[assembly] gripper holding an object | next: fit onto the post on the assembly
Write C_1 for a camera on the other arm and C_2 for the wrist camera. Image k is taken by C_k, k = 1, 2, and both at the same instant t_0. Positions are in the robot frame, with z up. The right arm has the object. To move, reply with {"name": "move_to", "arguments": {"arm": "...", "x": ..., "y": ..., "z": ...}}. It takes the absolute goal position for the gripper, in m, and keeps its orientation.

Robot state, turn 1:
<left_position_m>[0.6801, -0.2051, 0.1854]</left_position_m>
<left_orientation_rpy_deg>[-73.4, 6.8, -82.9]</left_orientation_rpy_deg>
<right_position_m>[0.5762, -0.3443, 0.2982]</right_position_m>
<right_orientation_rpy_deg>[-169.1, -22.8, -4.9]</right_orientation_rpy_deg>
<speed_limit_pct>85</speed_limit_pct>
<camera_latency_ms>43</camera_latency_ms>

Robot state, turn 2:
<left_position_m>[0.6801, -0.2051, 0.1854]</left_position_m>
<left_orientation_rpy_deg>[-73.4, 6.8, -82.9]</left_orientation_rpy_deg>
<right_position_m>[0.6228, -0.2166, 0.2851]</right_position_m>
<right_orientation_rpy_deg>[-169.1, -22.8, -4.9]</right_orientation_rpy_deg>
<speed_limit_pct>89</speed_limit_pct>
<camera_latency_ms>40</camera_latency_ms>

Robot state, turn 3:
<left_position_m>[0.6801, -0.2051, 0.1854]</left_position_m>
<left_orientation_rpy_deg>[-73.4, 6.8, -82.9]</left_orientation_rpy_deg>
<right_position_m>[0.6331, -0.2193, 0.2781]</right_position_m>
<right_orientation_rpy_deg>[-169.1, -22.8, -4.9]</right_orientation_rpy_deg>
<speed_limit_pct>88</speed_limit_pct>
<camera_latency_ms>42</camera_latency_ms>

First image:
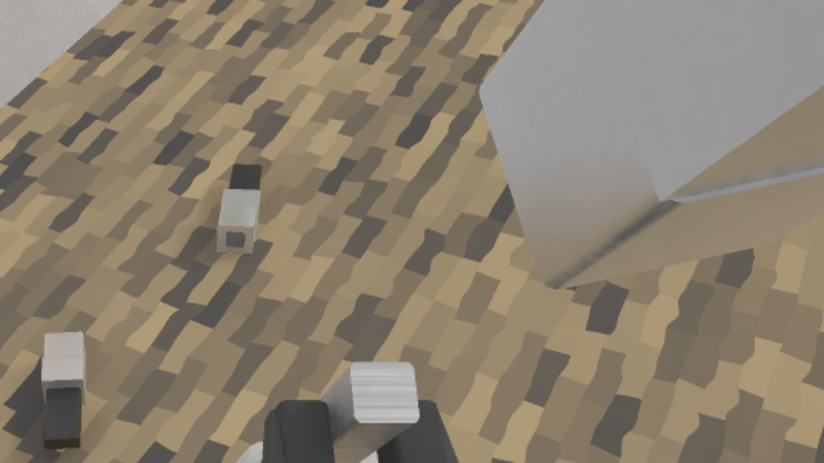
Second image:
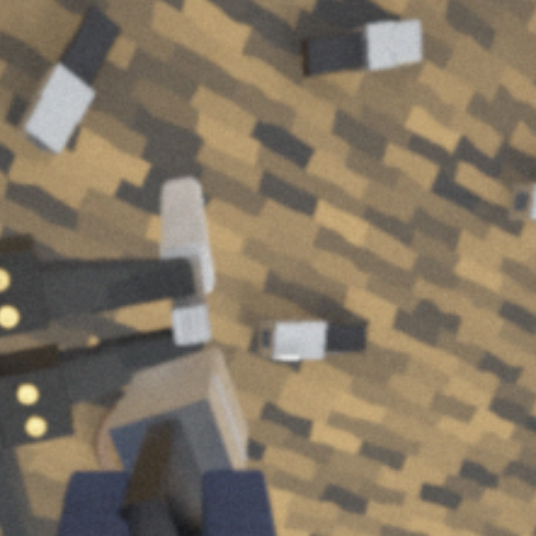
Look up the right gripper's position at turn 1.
[0.5762, -0.3443, 0.2982]
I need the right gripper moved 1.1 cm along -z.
{"name": "move_to", "arguments": {"arm": "right", "x": 0.6331, "y": -0.2193, "z": 0.2671}}
